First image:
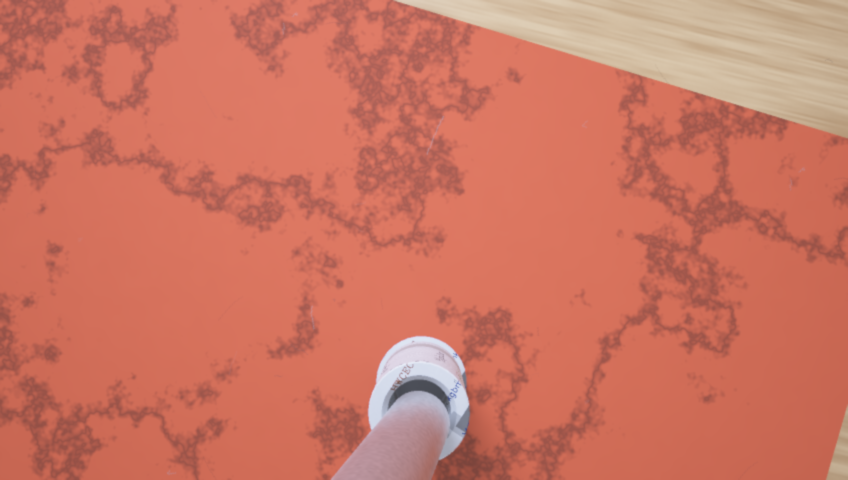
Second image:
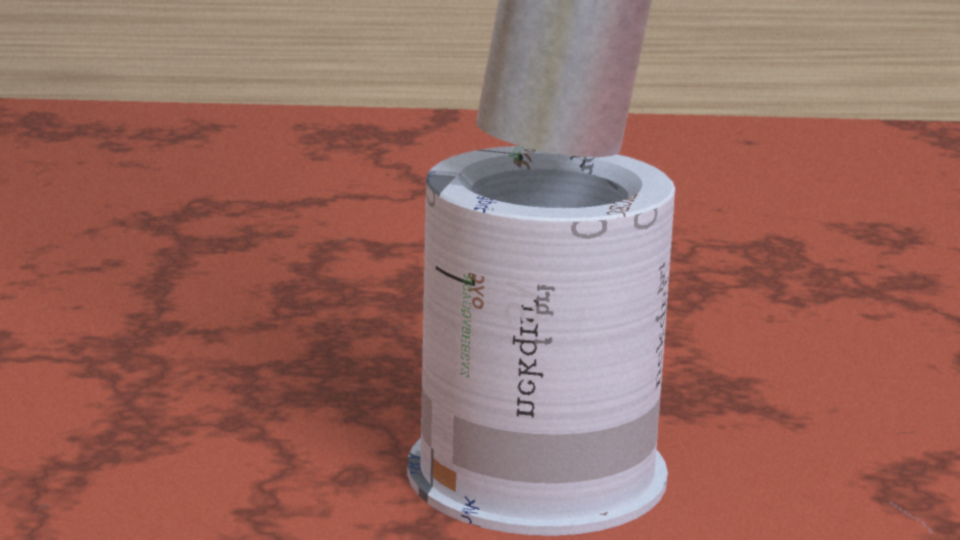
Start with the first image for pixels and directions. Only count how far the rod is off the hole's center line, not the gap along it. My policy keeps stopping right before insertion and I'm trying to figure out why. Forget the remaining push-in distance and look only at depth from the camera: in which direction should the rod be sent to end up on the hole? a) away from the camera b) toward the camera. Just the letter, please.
b
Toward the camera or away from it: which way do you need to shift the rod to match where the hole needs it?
Toward
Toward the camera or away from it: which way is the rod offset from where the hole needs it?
Away
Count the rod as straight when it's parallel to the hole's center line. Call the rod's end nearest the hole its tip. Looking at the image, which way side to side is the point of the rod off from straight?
Right
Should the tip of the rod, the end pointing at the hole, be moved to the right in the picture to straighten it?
No
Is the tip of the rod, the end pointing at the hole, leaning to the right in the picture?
Yes
